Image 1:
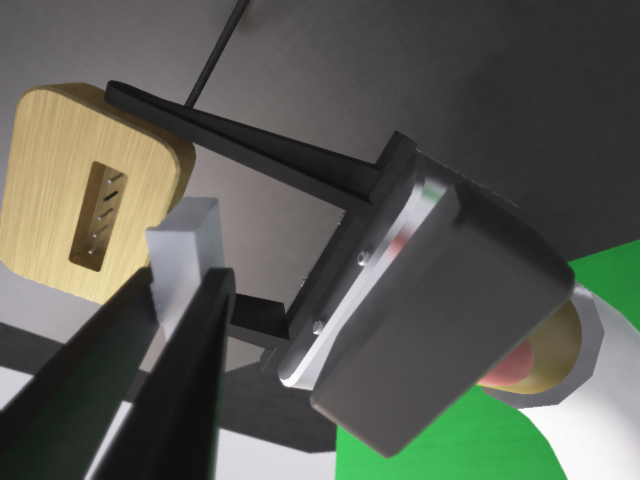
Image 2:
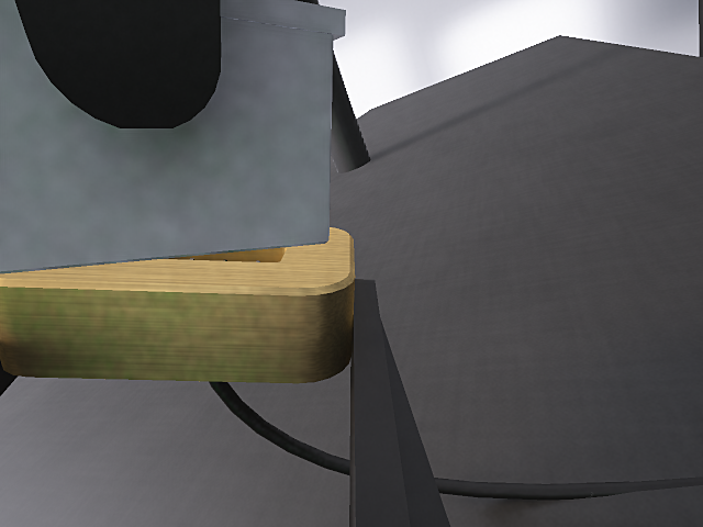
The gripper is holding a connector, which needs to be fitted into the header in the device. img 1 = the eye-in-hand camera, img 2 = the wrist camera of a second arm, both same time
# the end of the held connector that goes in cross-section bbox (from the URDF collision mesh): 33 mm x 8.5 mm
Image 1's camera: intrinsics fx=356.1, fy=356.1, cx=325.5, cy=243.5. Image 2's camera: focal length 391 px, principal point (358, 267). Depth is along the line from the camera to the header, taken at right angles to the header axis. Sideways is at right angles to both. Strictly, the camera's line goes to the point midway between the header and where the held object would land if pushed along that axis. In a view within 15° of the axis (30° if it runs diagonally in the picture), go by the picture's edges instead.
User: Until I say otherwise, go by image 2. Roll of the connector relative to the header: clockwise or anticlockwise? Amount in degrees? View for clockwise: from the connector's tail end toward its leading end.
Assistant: 25° anticlockwise
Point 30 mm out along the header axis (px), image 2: (170, 66)
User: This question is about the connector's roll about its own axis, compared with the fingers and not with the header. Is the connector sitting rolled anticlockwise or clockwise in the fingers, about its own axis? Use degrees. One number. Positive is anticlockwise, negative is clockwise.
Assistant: -1
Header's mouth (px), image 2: (190, 251)
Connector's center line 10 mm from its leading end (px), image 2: (143, 138)
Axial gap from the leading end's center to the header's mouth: 10.7 mm
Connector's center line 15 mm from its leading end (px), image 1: (191, 289)
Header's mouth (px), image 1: (96, 220)
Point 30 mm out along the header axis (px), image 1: (17, 279)
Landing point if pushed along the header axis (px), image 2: (170, 343)
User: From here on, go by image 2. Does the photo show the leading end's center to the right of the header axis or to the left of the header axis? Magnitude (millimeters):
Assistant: 3.7 mm left
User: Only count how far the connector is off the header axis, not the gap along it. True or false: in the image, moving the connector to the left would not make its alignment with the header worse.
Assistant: False
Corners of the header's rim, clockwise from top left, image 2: (79, 256), (110, 241), (287, 247), (279, 262)
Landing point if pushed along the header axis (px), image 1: (217, 238)
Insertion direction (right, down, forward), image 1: [-0.04, -0.46, 0.89]
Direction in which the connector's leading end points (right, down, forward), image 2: [-0.04, 0.94, 0.34]
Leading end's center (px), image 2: (157, 246)
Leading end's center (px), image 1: (207, 256)
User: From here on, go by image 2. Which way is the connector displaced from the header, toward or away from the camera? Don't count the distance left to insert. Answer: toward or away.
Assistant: toward
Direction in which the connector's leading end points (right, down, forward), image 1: [-0.04, -0.45, 0.89]
